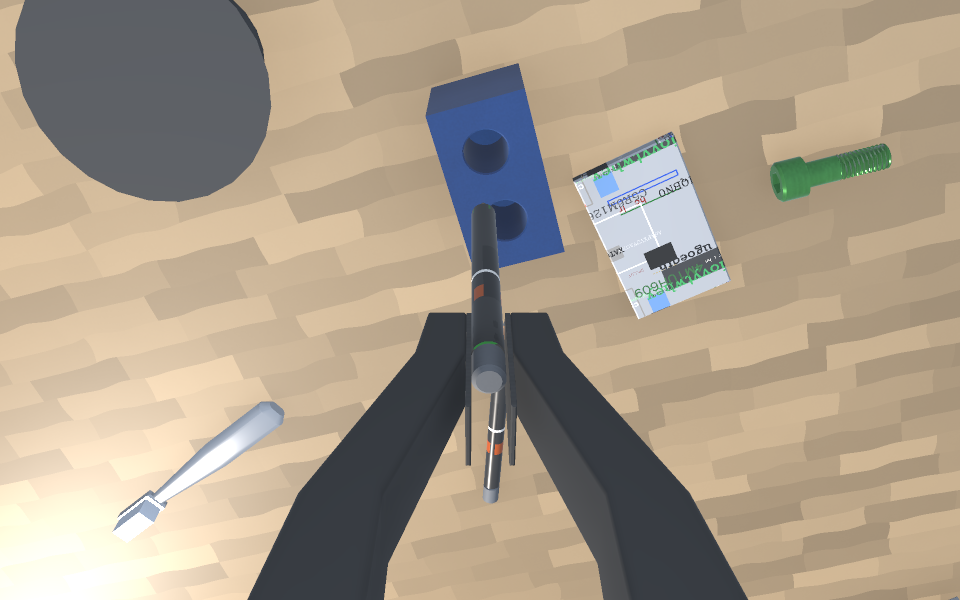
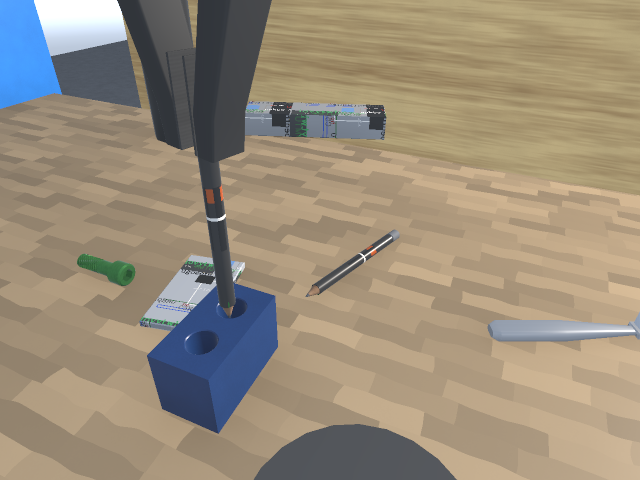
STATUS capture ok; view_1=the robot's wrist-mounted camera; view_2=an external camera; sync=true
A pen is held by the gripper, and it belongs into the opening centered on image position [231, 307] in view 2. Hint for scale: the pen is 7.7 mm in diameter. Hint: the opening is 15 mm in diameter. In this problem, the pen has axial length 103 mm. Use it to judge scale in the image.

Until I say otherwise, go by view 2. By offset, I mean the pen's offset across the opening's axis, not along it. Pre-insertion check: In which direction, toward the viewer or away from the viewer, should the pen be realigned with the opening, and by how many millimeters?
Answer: Away from the viewer, 11 mm
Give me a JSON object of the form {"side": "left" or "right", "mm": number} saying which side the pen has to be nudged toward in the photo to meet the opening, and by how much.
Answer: {"side": "right", "mm": 2}
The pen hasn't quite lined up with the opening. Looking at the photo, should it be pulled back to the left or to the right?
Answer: It should be pulled back to the right.
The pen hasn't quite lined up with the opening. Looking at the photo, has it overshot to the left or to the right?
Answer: It has overshot to the left.
